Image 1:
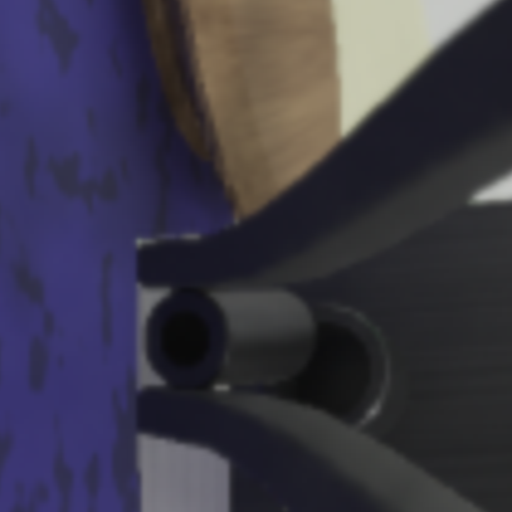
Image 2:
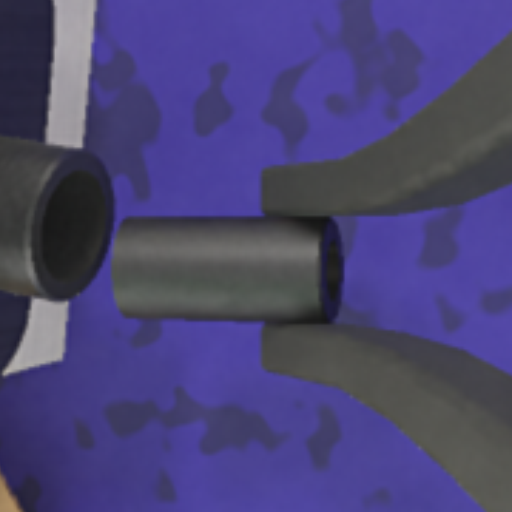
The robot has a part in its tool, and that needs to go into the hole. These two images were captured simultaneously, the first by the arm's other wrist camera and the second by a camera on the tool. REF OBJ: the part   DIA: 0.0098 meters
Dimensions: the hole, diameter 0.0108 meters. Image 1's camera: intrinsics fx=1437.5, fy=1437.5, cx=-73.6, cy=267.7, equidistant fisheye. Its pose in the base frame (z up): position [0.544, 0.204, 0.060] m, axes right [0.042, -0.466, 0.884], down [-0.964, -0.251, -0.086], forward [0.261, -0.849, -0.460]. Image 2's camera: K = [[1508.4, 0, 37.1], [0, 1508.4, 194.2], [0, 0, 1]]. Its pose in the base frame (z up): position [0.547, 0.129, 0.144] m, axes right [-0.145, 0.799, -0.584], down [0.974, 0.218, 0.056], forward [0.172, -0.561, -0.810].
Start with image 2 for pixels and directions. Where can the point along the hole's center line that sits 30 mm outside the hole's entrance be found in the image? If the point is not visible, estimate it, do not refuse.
[373, 284]

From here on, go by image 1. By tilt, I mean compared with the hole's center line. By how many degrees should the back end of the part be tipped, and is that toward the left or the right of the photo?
12.3°, toward the right.

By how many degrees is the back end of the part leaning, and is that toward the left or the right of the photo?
12.3°, toward the left.

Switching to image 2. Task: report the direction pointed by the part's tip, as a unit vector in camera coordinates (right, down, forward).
[-0.92, 0.01, 0.40]

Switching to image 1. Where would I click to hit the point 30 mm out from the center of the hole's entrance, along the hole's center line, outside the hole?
[250, 332]

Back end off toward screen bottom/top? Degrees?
Toward screen bottom, 7.8°

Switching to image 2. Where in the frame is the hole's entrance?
[74, 226]

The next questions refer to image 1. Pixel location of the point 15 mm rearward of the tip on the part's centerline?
[207, 338]

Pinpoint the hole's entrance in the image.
[322, 371]

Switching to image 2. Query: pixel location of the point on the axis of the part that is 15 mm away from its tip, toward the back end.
[284, 269]

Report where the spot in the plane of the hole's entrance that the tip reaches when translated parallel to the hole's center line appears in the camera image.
[96, 260]

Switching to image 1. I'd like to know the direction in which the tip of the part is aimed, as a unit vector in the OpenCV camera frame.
[0.64, 0.02, 0.77]

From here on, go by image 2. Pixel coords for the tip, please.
[129, 267]

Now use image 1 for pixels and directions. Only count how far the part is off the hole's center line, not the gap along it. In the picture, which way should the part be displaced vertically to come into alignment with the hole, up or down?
Down

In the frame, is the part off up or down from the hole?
up

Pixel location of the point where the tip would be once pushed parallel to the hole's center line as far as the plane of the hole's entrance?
[282, 340]

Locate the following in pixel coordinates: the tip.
[274, 335]

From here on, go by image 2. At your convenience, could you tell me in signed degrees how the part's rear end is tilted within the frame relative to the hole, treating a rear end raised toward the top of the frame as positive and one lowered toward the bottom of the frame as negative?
+10.1°

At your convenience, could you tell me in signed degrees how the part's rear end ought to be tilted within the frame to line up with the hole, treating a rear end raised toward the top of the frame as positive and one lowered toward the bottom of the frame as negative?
-10.1°
